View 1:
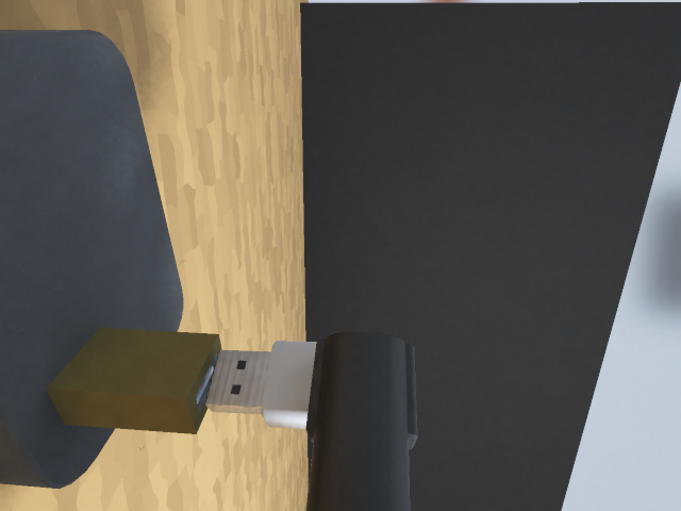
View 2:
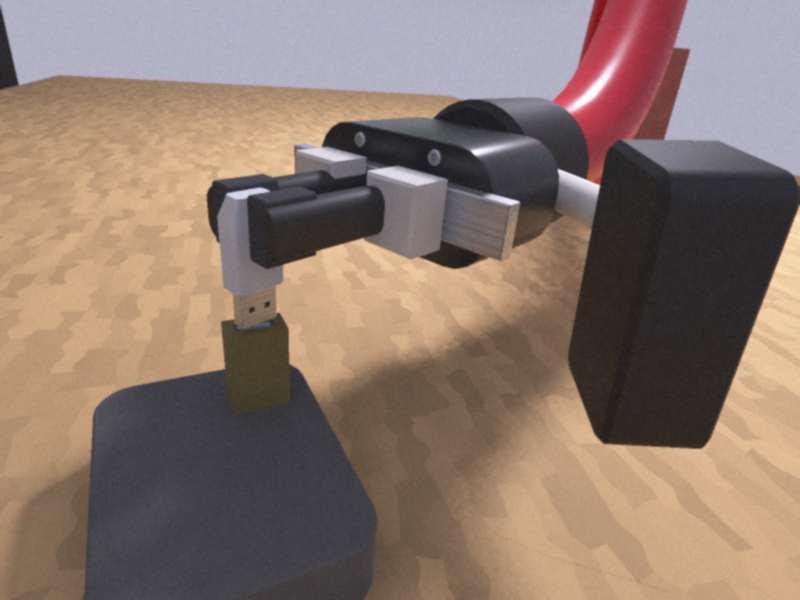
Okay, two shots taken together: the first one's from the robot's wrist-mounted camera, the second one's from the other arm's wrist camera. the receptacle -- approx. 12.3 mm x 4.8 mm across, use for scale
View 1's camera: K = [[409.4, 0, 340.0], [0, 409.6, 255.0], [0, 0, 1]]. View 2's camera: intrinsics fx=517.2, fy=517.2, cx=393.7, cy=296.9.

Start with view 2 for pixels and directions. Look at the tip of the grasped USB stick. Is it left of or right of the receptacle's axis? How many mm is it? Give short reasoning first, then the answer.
Tip at (256, 320), receptacle at (254, 324)
Gap along the axis ≈ 1.7 mm
Pushed straight in, it lands at (256, 325)
Its miss has a component of 1.6 px right
Scale that way ≈ 3.42 px/mm
Offset = 1.6 / 3.42 = 0.5 mm
=> 0.5 mm right
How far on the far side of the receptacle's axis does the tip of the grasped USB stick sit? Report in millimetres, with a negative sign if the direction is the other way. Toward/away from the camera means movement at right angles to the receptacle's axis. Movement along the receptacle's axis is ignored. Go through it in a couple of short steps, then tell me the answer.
View 2: tip at (256, 320), receptacle at (254, 324)
View 1: tip at (215, 380), receptacle at (208, 381)
Let g be the gap along the axis, d the offset away from view 2's camera, and s the offset to the right in view 2
s ≈ 0.5 mm
In view 2 it looks 1.1 mm out along the axis: 0.87 g + 0.49 d = 1.1
In view 1 it looks -0.3 mm across the axis (down is positive): 0.79 d + 0.61 s = -0.3
Solving: g = 1.7 mm, d = -0.8 mm
=> -0.8
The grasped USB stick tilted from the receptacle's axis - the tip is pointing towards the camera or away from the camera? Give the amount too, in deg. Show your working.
Tip at (256, 320)
30 mm back along its center line: (251, 226)
If it were straight, that would be at (251, 225)
The difference has a component of 1.0 px towards the camera
At about 1.18 px/mm, that's 1.0 / 1.18 = 0.8 mm
Its back end leans asin(0.8 / 30) = 2° that way, so its tip points away from the camera
=> 2 deg away
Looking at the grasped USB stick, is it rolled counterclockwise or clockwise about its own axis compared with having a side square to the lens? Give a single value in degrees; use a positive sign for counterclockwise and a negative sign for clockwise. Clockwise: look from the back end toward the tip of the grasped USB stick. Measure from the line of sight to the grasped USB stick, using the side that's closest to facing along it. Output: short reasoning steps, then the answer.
Across its tip, its midline runs from (238, 327) to (272, 314)
Square to the camera, that would run from (235, 321) to (276, 319)
So it's rolled about 32° counterclockwise
=> 32
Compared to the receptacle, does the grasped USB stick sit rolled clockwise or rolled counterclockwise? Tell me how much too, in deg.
21 deg counterclockwise
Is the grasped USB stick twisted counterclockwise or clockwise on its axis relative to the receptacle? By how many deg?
21 deg counterclockwise
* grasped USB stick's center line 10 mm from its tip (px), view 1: (261, 382)
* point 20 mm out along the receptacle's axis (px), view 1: (300, 387)
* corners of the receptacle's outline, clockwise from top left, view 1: (216, 352), (219, 368), (199, 412), (195, 396)
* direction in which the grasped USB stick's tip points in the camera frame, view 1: [-1.00, -0.01, 0.08]
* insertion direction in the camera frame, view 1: [-1.00, -0.04, 0.07]
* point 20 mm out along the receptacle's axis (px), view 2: (251, 263)
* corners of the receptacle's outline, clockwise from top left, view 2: (232, 324), (272, 317), (276, 325), (235, 331)
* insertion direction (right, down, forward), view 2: [-0.07, 0.90, 0.44]
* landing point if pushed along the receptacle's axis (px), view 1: (207, 379)
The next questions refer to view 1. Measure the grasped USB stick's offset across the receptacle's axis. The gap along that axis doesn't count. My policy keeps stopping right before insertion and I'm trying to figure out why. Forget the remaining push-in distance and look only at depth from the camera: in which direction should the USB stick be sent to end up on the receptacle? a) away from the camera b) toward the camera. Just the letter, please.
a
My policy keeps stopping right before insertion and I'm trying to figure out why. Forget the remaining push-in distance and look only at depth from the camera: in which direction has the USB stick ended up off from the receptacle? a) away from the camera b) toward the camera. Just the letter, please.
b
